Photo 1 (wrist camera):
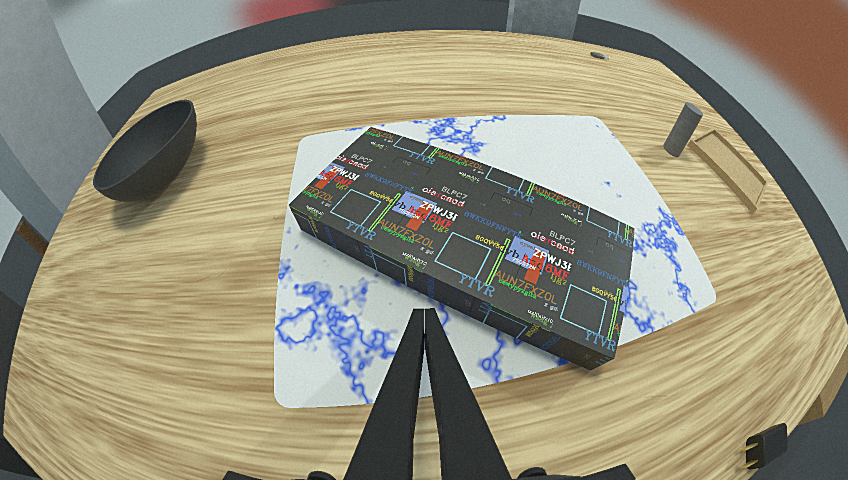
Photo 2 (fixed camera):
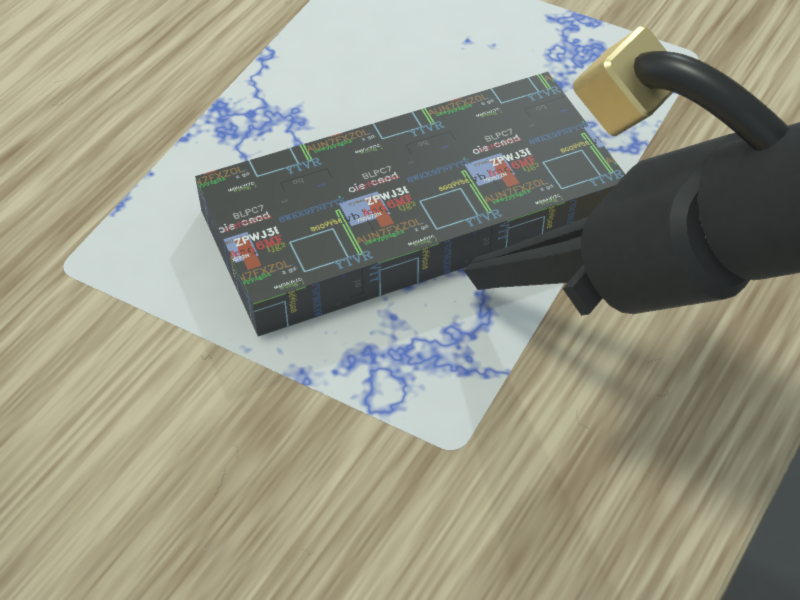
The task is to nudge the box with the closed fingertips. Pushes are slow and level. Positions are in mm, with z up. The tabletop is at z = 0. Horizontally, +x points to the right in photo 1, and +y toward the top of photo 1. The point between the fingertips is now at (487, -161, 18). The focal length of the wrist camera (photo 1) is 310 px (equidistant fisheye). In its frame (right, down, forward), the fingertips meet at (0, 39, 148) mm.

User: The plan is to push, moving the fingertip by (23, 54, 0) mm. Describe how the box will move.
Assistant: It slides along with almost no turn.

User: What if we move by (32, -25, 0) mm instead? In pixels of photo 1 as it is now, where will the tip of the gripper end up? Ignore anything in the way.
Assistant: (492, 368)

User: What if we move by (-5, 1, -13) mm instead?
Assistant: (414, 327)

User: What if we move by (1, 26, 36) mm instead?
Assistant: (425, 233)

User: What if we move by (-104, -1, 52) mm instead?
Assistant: (182, 263)
